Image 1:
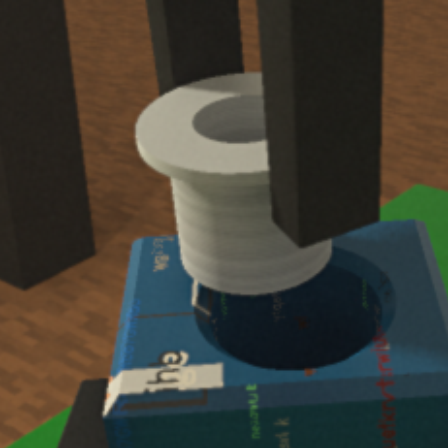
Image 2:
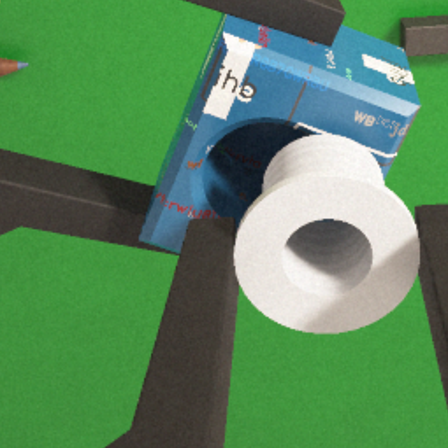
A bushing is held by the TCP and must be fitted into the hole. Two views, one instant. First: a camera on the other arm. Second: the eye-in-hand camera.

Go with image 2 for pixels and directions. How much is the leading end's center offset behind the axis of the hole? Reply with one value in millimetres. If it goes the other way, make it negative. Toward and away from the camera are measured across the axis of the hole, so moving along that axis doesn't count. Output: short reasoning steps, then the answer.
Image 2: leading end at (323, 188), hole at (266, 185)
Image 1: leading end at (256, 248), hole at (295, 300)
Let g be the gap along the axis, d the offset away from image 2's camera, and s the offset to the right in image 2
s ≈ 10.6 mm
In image 2 it looks -0.2 mm out along the axis: 0.51 g + 0.86 d - 0.05 s = -0.2
In image 1 it looks 8.0 mm out along the axis: 0.79 g + 0.23 d + 0.57 s = 8.0
Solving: g = 2.9 mm, d = -1.3 mm
Answer: -1.3

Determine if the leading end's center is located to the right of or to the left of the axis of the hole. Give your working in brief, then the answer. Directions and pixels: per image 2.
Leading end at (323, 188), hole at (266, 185)
Gap along the axis ≈ 2.9 mm
Pushed straight in, it lands at (322, 180)
Its miss has a component of 56.4 px to the right
Scale that way ≈ 5.3 px/mm
Offset = 56.4 / 5.3 = 10.6 mm
Answer: right

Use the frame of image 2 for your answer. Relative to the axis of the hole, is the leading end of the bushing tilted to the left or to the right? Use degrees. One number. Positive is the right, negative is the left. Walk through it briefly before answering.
Leading end at (323, 188)
20 mm back along its center line: (327, 251)
If it were straight, that would be at (325, 251)
The difference has a component of 1.2 px to the right
At about 6.1 px/mm, that's 1.2 / 6.1 = 0.2 mm
Its rear end leans asin(0.2 / 20) = 1° that way, so its leading end points to the left
Answer: -1
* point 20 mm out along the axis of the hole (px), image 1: (288, 179)
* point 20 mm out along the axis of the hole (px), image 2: (261, 247)
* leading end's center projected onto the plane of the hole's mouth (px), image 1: (258, 264)

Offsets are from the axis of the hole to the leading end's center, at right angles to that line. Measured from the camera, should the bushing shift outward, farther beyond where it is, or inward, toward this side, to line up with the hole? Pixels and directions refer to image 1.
Inward

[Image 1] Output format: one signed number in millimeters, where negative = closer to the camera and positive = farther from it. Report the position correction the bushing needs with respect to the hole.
-9.5

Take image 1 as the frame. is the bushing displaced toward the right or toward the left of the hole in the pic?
toward the left

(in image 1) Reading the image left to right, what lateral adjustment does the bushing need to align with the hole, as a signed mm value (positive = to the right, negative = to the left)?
+5.0 mm
